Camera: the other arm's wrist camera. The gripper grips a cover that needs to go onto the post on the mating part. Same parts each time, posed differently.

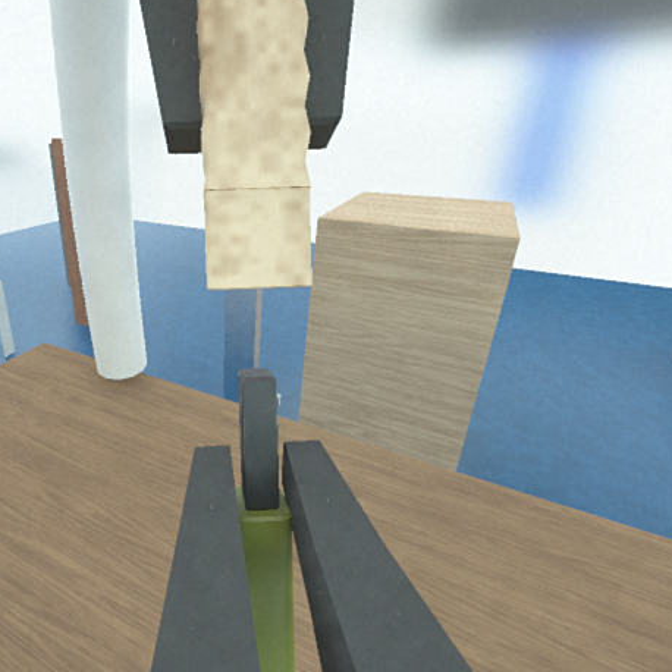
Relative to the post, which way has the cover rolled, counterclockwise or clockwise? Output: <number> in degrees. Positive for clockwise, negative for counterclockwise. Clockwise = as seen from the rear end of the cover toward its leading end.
0.0
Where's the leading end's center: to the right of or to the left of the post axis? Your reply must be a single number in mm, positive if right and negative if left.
0
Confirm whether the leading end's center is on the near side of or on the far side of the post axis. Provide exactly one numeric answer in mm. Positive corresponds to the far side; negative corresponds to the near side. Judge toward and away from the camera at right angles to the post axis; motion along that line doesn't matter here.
0
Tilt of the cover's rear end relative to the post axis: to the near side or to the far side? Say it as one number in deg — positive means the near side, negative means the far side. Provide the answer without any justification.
0.0
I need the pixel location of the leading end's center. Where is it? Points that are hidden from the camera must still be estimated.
[253, 288]

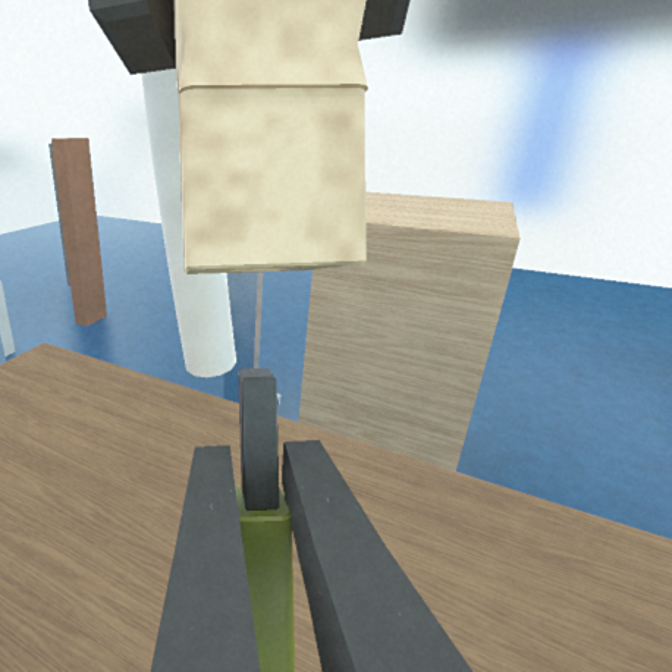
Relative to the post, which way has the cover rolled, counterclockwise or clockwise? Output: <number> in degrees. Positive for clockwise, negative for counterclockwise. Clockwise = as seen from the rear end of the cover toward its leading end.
-3.5
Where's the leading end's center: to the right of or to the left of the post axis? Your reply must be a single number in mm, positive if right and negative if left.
+1
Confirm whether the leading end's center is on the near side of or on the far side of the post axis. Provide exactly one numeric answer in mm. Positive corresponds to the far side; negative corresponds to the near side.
-34
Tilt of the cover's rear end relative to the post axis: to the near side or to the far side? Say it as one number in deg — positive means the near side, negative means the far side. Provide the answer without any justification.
0.0
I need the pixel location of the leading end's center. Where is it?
[260, 269]

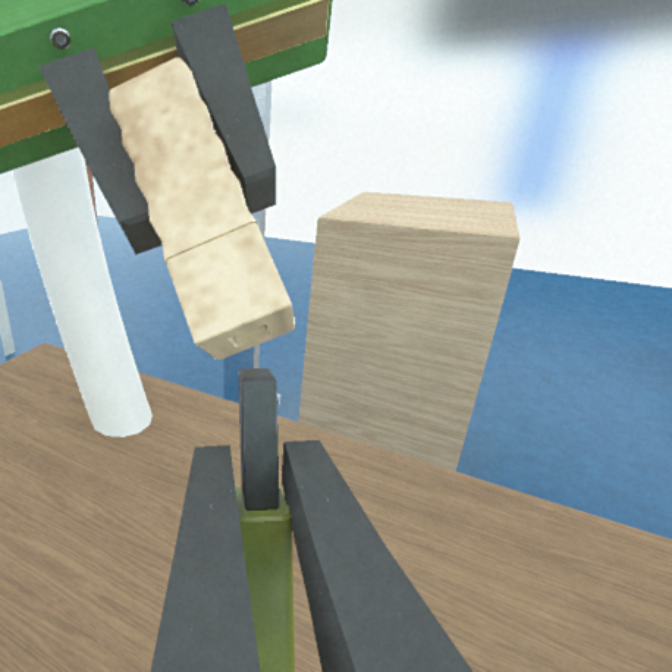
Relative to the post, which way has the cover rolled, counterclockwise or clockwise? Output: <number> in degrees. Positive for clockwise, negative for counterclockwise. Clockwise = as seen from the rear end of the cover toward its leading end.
+8.8
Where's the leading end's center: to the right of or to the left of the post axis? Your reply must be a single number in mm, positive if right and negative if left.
-1
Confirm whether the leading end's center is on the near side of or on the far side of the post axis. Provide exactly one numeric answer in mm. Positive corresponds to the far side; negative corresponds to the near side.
-1
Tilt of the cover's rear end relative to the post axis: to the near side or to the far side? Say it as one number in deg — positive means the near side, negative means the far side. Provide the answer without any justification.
-19.9
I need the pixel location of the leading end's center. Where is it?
[250, 336]

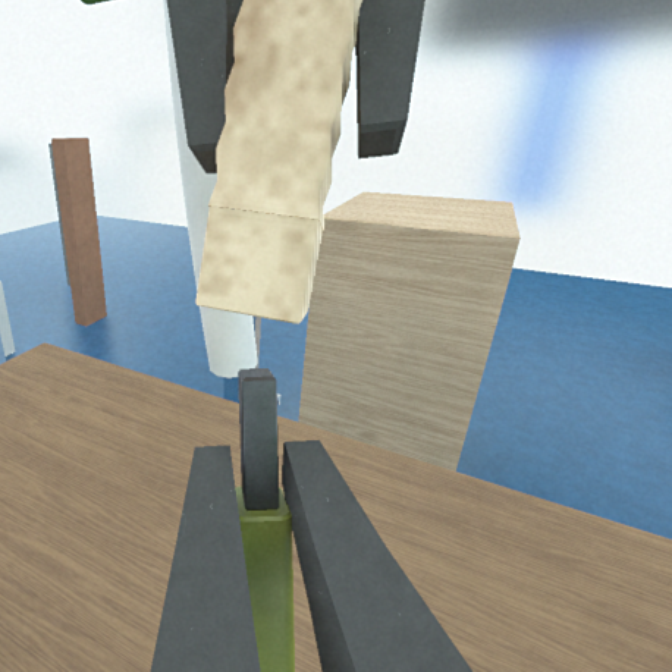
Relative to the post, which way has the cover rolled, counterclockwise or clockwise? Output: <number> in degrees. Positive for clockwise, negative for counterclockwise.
+15.7
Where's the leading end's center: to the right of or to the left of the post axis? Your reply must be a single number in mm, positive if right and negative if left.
0
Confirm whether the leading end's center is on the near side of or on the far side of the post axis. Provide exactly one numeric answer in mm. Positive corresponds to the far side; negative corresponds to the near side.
-3
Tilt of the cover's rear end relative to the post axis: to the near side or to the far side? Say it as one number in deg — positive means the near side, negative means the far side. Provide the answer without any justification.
+3.6
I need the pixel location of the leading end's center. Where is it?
[255, 308]
